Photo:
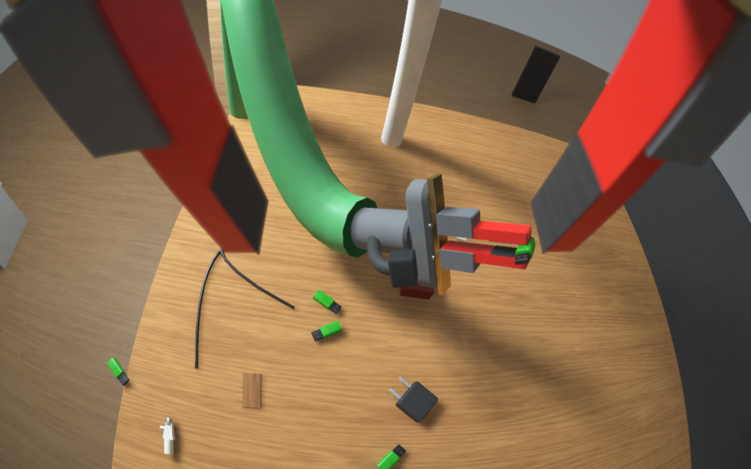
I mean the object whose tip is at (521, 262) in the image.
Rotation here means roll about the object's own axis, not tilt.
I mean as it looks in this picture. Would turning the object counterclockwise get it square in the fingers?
no
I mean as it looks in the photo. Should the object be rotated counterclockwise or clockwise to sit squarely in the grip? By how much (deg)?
clockwise, 16°
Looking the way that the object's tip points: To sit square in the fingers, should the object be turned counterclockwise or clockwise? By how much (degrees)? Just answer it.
counterclockwise, 16°
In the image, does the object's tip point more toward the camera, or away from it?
toward
